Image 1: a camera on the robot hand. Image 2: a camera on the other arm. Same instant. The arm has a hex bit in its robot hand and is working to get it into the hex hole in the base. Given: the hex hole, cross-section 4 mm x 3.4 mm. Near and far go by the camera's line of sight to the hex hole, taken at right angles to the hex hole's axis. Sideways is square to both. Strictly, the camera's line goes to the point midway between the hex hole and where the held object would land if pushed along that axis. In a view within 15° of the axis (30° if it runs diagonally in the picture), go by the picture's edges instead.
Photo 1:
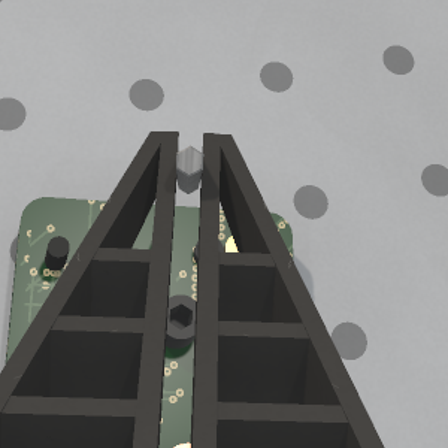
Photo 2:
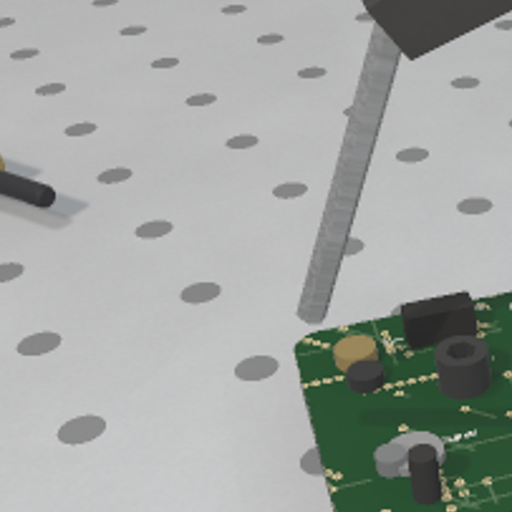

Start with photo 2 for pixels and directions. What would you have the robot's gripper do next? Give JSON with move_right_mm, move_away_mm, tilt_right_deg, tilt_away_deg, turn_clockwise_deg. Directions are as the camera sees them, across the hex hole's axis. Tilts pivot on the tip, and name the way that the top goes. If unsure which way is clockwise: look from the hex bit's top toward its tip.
{"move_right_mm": 17.1, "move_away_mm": 3.0, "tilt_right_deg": -21, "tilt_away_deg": 6, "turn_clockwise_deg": 0}
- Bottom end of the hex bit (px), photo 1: (188, 182)
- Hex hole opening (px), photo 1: (181, 316)
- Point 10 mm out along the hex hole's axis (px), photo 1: (192, 296)
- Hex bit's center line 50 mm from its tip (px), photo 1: (189, 163)
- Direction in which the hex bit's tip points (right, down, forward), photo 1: [-0.07, 0.24, 0.97]
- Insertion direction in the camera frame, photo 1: [-0.22, 0.54, 0.81]
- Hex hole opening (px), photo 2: (461, 350)
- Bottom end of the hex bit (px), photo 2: (310, 316)
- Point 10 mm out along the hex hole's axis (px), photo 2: (454, 282)
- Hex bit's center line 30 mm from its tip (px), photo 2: (373, 90)
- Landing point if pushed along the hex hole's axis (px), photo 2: (323, 384)
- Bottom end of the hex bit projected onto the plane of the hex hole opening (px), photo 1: (178, 206)
